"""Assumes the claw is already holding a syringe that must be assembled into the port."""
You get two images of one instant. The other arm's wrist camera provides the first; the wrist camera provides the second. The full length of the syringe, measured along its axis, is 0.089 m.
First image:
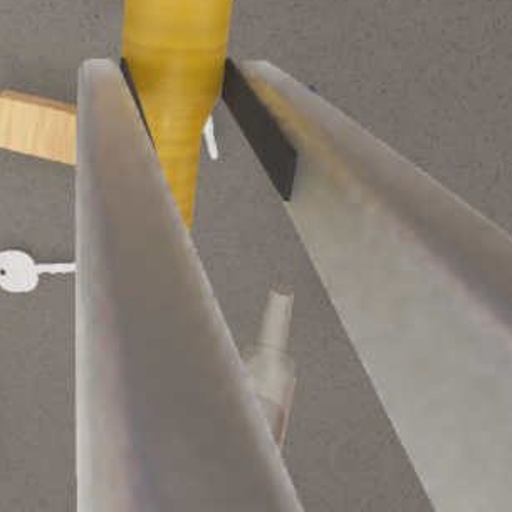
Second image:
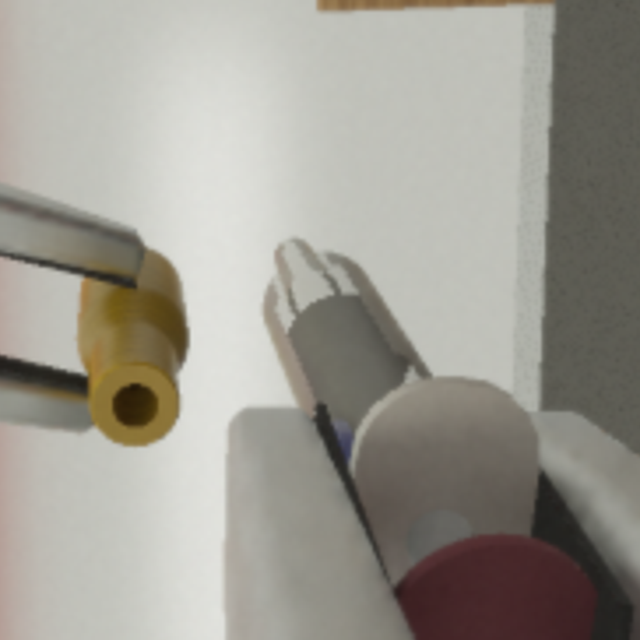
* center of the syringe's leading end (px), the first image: x=282, y=289
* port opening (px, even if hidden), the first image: x=156, y=226
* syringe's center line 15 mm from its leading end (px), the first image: x=271, y=349
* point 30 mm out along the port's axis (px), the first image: x=143, y=363
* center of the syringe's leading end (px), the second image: x=293, y=256
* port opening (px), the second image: x=135, y=405
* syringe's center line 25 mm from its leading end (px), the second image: x=328, y=324
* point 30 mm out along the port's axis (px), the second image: x=138, y=496
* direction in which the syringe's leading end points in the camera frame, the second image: [-0.03, -0.39, 0.92]
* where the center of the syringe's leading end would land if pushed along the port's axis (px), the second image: x=277, y=218
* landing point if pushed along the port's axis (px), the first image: x=296, y=204

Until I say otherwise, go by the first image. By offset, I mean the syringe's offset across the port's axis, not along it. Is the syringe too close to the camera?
No.

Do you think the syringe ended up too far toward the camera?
No

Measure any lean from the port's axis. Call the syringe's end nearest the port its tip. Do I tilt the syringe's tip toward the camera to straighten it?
No.

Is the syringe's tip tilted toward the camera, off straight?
Yes.

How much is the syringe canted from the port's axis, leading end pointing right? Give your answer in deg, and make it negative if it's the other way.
1

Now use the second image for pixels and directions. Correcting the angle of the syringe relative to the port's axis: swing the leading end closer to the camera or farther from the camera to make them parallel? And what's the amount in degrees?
1° farther

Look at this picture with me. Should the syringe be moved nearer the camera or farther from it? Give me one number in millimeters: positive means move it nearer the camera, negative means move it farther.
-21.1 mm
